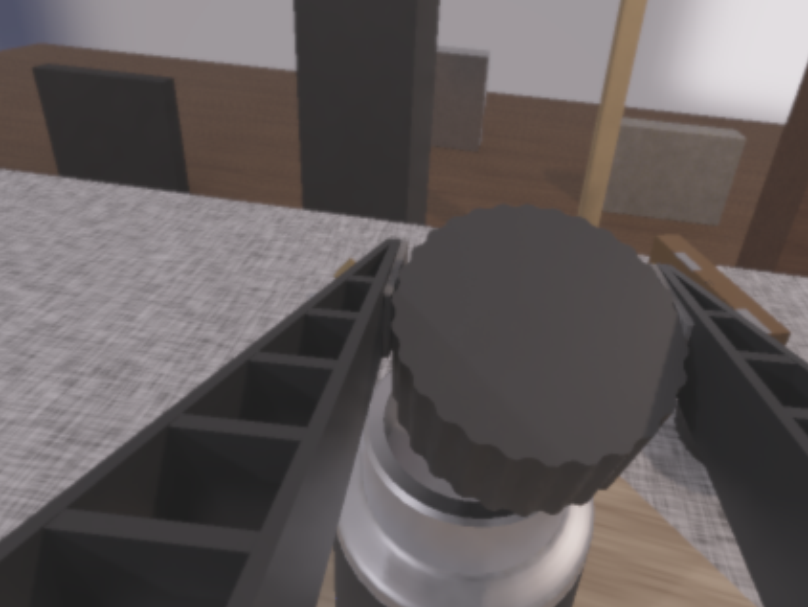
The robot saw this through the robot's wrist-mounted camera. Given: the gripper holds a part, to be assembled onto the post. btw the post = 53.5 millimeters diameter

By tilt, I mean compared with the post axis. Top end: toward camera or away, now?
toward
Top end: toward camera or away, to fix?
away
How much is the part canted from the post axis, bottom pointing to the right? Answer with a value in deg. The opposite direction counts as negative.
-4
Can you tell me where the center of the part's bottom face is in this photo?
[515, 375]
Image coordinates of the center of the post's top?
[471, 417]
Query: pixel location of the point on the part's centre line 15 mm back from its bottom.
[526, 342]
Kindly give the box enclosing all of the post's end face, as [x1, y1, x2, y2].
[368, 346, 574, 518]
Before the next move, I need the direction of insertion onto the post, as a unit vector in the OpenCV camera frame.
[-0.07, 0.91, 0.41]
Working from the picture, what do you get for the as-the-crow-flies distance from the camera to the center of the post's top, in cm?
14.6 cm
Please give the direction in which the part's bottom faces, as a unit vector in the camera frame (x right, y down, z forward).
[-0.07, 0.72, 0.69]
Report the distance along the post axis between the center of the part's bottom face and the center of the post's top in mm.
16.2 mm
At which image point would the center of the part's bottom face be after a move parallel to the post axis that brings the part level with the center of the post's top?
[507, 424]
